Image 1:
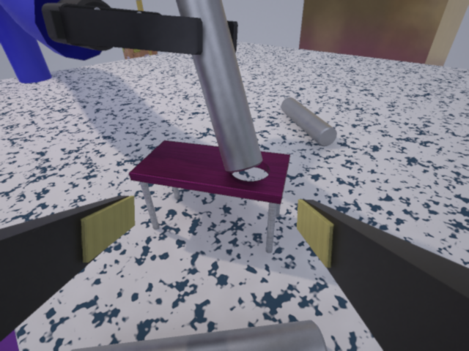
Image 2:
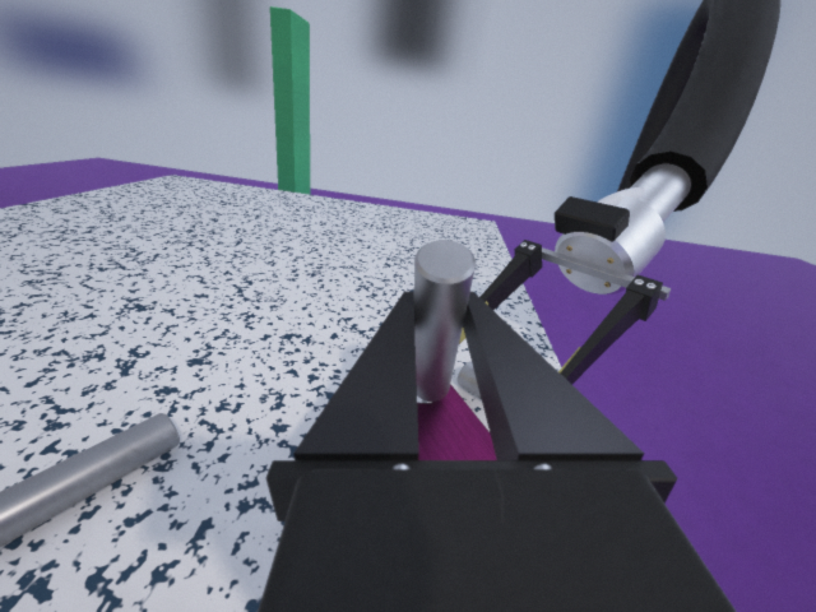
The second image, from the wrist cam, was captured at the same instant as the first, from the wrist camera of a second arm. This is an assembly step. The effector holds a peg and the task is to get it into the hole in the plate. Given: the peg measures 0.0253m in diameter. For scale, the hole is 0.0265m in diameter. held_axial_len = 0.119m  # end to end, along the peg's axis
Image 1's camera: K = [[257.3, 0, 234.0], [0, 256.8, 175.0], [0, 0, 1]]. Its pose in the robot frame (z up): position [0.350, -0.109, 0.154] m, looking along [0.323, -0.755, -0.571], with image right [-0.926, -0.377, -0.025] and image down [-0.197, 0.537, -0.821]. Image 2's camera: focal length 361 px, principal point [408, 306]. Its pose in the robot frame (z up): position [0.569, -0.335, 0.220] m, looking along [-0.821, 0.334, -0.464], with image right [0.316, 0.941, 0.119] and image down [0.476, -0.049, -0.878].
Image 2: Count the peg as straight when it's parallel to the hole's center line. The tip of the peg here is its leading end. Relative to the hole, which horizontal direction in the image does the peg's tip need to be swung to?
Left

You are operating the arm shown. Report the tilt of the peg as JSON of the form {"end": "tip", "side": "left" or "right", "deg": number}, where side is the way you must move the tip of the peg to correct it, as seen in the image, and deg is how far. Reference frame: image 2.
{"end": "tip", "side": "left", "deg": 2}

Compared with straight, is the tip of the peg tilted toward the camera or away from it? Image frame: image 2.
The tip is tilted 25° away from the camera.

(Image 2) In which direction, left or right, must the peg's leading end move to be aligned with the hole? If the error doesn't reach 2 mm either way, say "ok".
left

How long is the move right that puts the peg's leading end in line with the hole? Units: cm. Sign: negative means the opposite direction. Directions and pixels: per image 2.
-0.58

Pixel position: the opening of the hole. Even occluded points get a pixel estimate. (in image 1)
[250, 169]

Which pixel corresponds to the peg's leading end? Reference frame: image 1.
[244, 166]

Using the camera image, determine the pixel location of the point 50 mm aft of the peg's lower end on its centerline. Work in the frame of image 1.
[223, 89]

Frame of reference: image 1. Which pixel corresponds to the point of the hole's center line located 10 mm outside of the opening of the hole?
[250, 156]

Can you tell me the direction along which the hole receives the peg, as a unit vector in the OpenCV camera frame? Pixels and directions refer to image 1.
[0.02, 0.82, 0.57]

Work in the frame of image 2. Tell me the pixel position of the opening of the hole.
[421, 389]

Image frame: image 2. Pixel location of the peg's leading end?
[430, 384]

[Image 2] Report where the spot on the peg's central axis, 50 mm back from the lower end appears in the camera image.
[435, 345]

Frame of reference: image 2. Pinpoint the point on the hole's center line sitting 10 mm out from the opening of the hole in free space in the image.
[423, 377]

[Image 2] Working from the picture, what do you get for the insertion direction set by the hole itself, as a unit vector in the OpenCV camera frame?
[-0.12, 0.88, 0.46]

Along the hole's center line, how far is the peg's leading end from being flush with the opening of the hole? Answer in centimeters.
0.49 cm

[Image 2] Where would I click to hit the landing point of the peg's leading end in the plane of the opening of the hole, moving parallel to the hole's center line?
[429, 390]

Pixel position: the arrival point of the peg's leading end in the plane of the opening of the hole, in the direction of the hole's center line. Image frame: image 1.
[244, 173]

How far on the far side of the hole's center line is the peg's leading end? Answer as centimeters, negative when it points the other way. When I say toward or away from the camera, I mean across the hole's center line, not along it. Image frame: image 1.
-0.42

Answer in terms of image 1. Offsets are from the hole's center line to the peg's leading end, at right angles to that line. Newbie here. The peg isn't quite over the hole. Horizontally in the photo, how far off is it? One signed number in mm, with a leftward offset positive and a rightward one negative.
+4.0 mm

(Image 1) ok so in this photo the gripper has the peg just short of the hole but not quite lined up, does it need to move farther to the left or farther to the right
farther to the right
